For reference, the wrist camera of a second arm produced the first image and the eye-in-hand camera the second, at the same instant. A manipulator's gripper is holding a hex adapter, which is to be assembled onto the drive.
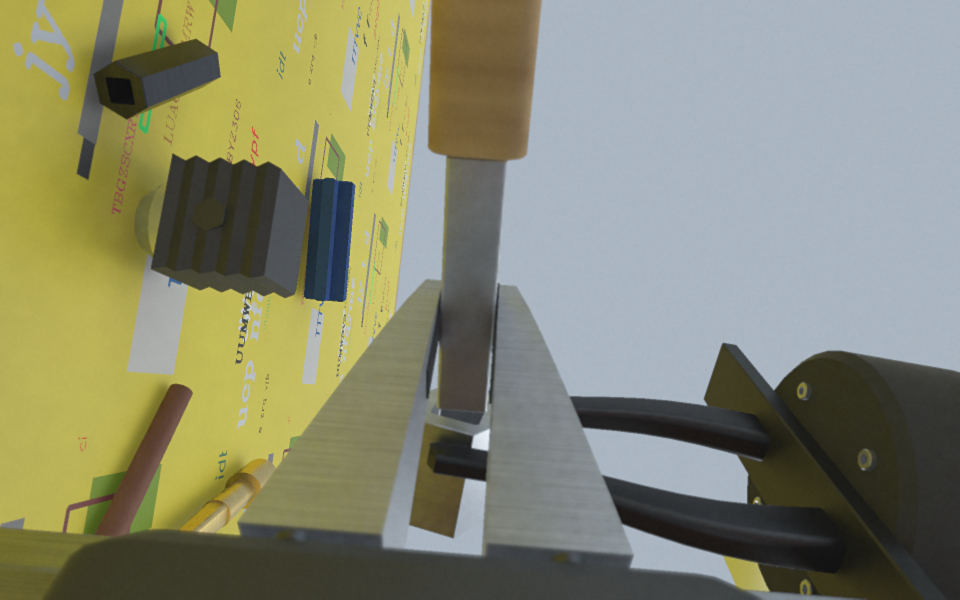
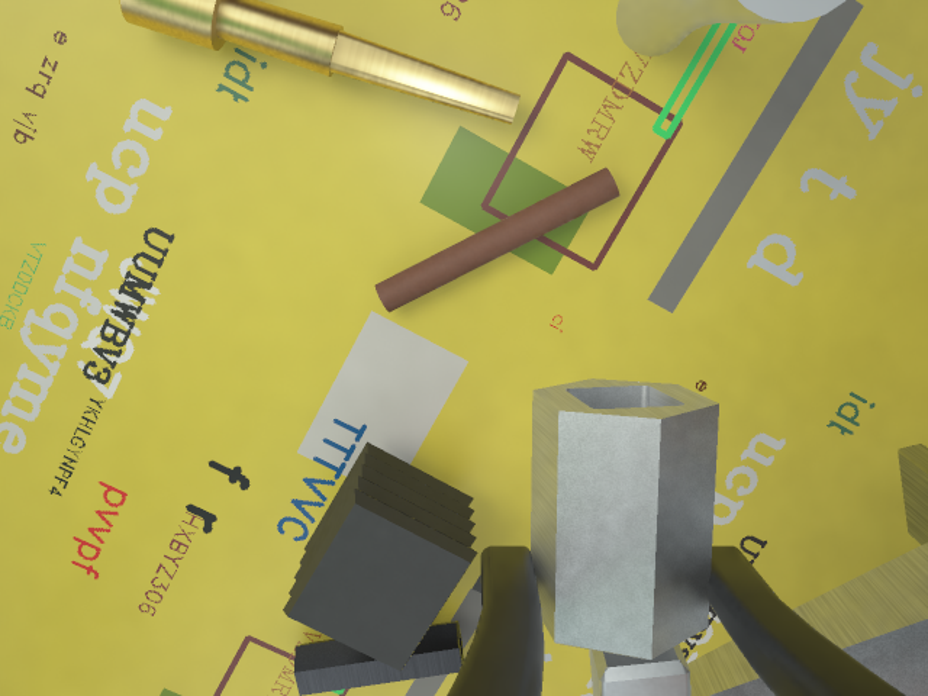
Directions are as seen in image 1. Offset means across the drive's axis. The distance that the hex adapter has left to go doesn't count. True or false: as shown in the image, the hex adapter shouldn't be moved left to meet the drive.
True

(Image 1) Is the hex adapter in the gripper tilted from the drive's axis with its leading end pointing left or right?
right

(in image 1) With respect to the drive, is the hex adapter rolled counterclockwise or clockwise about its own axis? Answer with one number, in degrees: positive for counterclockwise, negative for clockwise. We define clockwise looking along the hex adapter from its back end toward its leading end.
11

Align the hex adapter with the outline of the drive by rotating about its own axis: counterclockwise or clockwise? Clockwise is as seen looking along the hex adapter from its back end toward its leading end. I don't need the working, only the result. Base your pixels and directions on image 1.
clockwise

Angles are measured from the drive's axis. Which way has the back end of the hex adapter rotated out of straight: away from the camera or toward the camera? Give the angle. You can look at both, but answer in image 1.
Toward the camera, 7°

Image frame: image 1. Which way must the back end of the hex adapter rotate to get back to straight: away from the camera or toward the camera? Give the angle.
Away from the camera, 7°

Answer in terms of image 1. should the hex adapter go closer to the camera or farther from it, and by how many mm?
closer to the camera, 2.5 mm

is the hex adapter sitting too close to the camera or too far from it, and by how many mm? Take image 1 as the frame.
too far from the camera, 2.5 mm
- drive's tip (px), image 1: (463, 399)
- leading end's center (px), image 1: (460, 407)
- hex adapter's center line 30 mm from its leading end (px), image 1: (443, 499)
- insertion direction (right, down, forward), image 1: [0.06, -0.89, -0.46]
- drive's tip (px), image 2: (635, 641)
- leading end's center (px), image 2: (615, 614)
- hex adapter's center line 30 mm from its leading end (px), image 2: (622, 413)
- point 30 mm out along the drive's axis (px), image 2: (621, 451)
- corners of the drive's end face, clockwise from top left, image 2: (593, 624), (663, 616), (681, 661), (605, 669)
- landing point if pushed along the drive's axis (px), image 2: (617, 640)
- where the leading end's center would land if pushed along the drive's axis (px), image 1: (461, 393)
